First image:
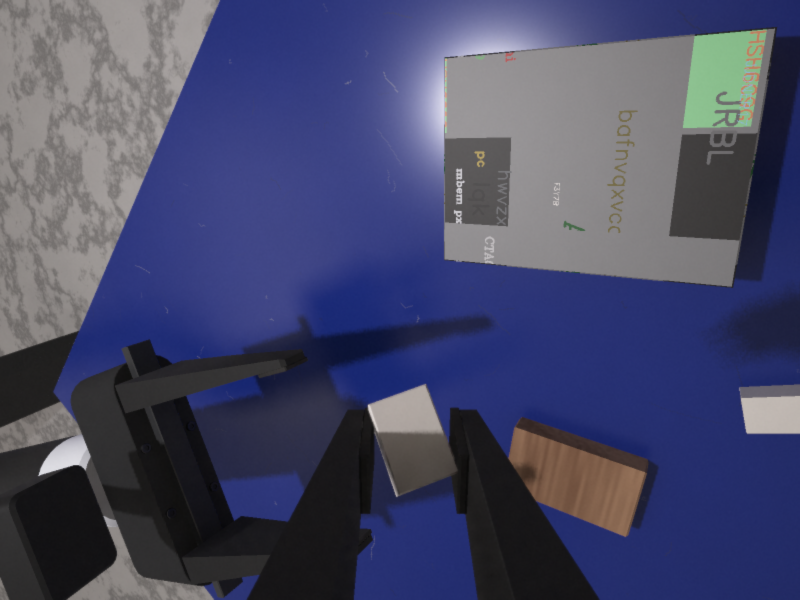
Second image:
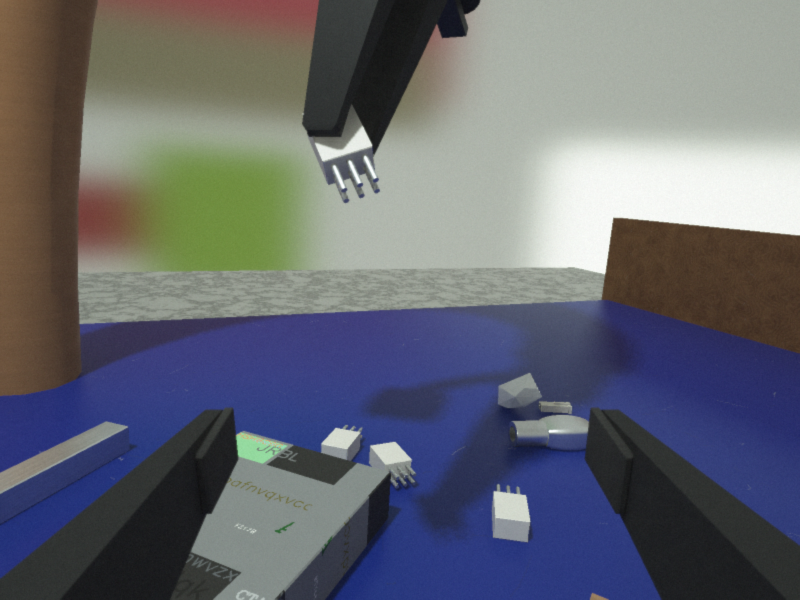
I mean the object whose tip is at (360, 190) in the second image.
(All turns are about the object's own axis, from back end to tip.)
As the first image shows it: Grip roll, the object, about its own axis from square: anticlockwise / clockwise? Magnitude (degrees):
anticlockwise, 20.0°

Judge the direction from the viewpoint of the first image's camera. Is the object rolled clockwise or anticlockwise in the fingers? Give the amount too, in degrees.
anticlockwise, 20.0°

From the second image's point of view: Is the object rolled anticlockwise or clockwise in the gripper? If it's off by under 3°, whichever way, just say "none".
clockwise
